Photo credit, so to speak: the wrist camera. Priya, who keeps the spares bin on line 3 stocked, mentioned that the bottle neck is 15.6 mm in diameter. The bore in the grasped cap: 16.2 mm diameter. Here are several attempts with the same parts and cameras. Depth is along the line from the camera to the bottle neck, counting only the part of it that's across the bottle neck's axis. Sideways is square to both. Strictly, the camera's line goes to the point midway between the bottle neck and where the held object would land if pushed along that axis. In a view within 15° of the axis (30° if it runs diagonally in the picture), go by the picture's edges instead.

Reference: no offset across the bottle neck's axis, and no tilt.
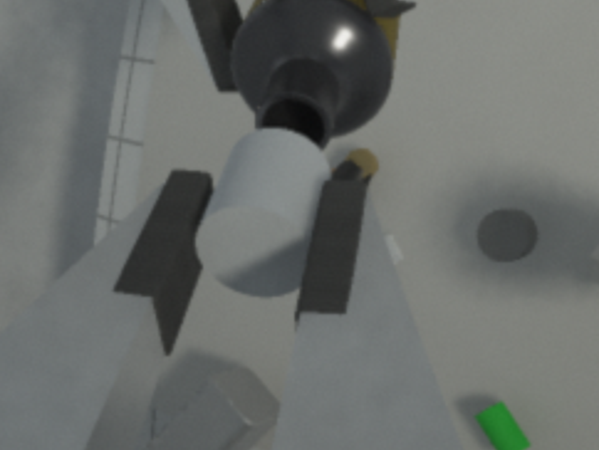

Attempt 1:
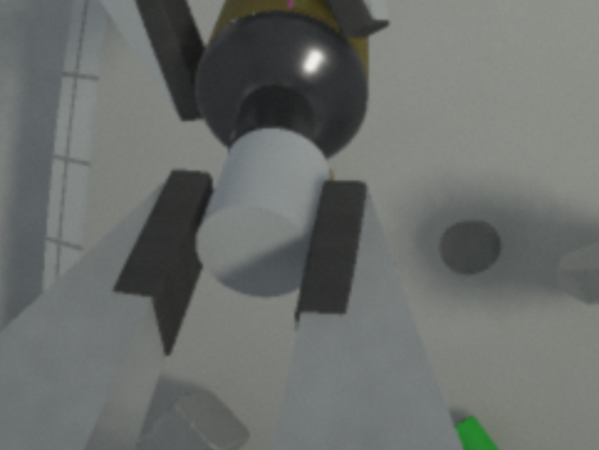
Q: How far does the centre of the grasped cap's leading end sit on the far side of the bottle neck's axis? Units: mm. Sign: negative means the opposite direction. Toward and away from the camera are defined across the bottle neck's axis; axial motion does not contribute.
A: +0.1
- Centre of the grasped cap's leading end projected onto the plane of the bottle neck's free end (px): (279, 163)
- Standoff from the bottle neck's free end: 3.0 mm

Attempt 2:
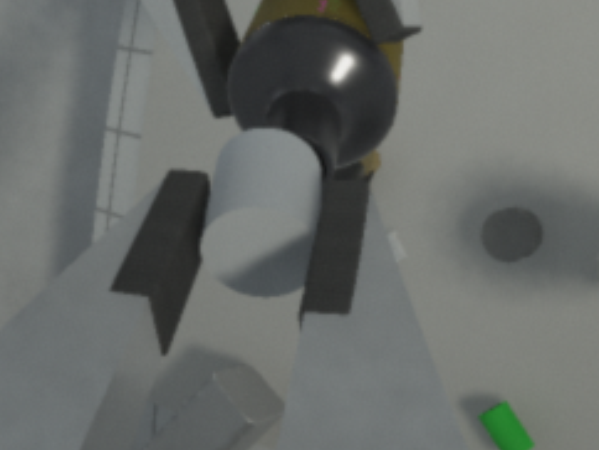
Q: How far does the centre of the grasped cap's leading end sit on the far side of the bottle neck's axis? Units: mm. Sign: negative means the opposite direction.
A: -1.1
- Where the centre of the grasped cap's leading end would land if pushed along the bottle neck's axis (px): (272, 156)
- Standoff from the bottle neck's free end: 4.8 mm

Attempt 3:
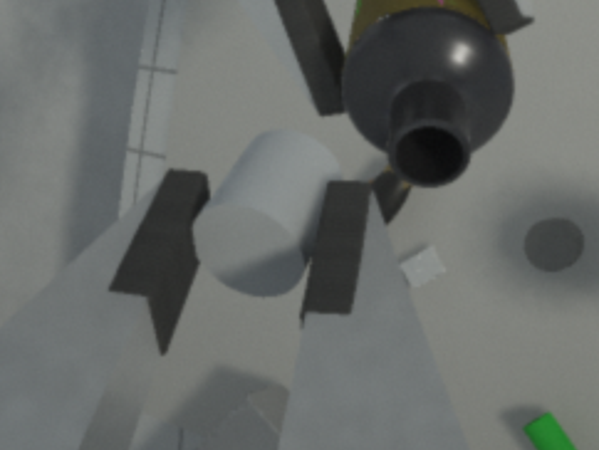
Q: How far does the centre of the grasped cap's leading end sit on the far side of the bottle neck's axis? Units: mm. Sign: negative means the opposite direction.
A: +3.5
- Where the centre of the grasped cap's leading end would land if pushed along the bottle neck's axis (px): (297, 155)
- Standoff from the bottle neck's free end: 6.2 mm

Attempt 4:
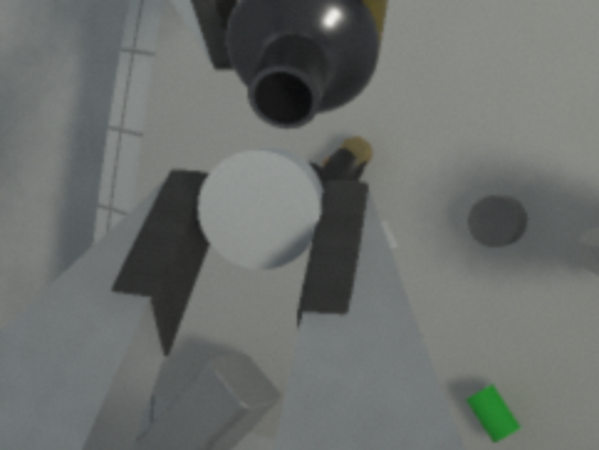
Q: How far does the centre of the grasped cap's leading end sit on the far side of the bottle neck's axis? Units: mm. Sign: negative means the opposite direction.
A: +3.9
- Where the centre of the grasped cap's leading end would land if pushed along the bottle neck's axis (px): (296, 119)
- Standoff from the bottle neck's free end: 29.6 mm

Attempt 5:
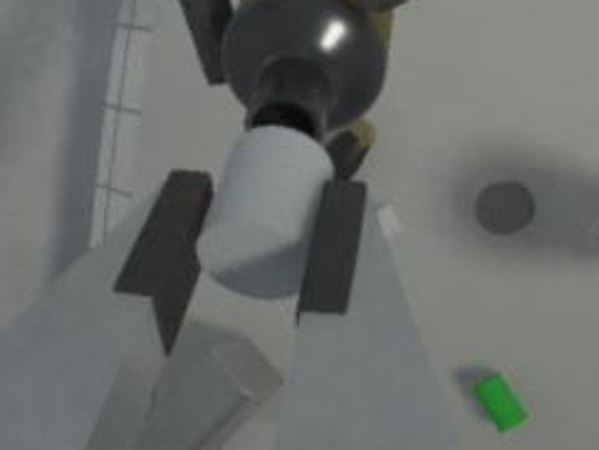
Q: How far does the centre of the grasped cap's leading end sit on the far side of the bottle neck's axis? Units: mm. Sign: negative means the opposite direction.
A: -1.3
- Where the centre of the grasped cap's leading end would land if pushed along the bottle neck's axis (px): (292, 126)
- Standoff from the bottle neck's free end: 13.0 mm

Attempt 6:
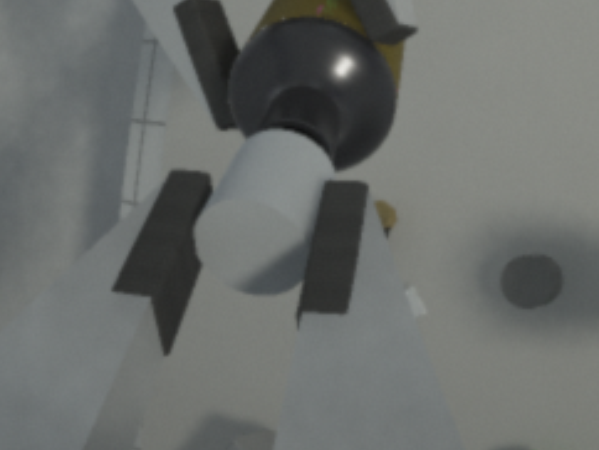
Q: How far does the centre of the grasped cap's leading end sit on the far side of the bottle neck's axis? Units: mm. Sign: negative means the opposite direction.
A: +0.1
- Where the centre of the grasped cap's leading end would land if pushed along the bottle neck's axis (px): (291, 155)
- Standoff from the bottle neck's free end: 7.4 mm

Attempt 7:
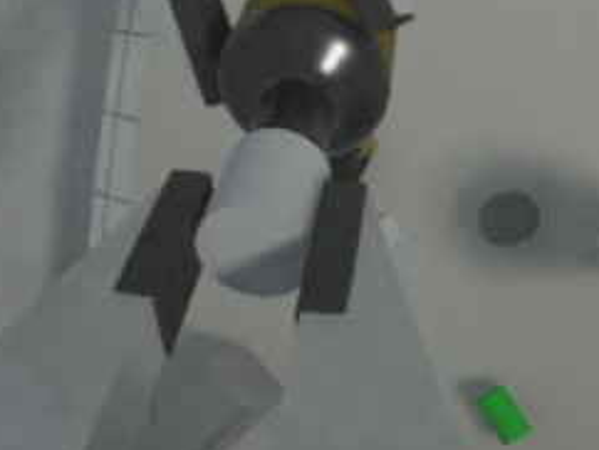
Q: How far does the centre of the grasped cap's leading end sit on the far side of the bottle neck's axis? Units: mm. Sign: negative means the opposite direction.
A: 0.0
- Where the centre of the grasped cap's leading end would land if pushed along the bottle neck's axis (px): (283, 157)
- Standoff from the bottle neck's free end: 4.4 mm
